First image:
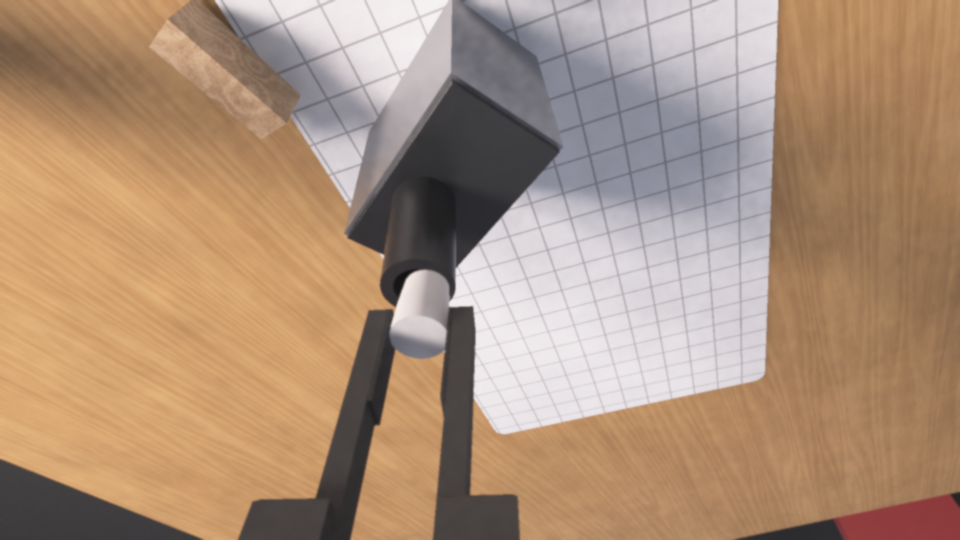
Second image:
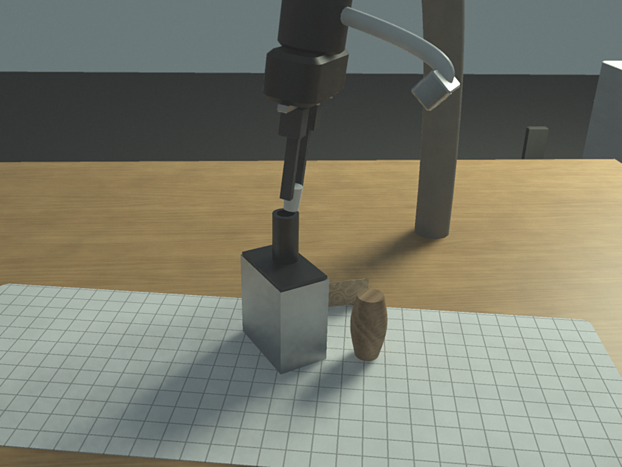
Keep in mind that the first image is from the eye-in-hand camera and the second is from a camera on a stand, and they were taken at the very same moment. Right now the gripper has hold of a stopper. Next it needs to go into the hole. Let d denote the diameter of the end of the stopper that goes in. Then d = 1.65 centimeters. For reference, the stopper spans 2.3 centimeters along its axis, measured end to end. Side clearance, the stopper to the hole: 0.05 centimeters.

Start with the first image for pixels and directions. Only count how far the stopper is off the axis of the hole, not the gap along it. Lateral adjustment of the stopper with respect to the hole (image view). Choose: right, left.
Left

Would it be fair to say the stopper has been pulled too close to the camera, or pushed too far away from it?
pulled

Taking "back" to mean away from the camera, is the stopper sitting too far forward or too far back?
too far forward

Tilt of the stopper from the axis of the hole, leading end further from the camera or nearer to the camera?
further

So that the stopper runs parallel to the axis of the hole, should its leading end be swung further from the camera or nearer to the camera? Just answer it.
nearer
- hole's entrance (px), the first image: [418, 287]
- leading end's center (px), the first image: [427, 287]
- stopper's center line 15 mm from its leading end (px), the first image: [422, 318]
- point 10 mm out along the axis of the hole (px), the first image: [416, 308]
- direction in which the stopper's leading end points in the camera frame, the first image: [0.02, -0.60, 0.80]
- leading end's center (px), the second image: [290, 208]
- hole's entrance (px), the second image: [285, 213]
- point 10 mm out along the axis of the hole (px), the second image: [285, 203]
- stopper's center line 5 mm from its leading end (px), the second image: [291, 203]
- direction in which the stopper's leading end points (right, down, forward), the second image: [-0.14, 0.90, 0.42]
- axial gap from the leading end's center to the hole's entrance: 8 mm
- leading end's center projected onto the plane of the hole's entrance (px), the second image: [290, 216]
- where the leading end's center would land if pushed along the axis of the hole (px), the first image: [427, 271]
